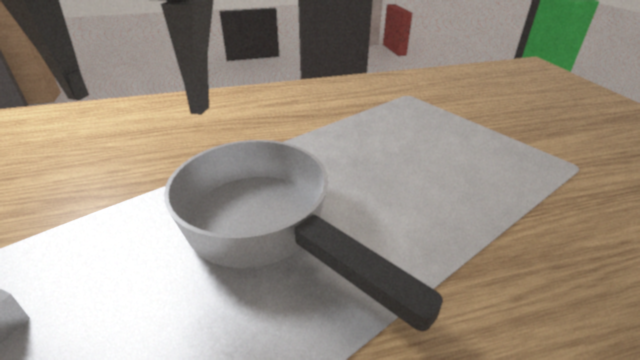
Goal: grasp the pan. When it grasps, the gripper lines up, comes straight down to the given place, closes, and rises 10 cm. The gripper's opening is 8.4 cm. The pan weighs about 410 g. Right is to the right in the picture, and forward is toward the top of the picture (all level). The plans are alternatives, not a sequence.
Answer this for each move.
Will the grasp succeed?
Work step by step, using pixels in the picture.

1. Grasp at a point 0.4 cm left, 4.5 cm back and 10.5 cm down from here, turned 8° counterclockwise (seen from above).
Open fingertips: (95, 257) and (204, 265)
Their height above the table: 1.0 cm
Way in: a finger hits the pan at (199, 232).
Answer: No

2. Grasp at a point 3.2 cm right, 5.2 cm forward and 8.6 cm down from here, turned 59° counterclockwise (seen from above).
Open fingertips: (179, 186) and (257, 149)
Their height above the table: 3.0 cm
Way in: a finger hits the pan at (261, 142).
Answer: No
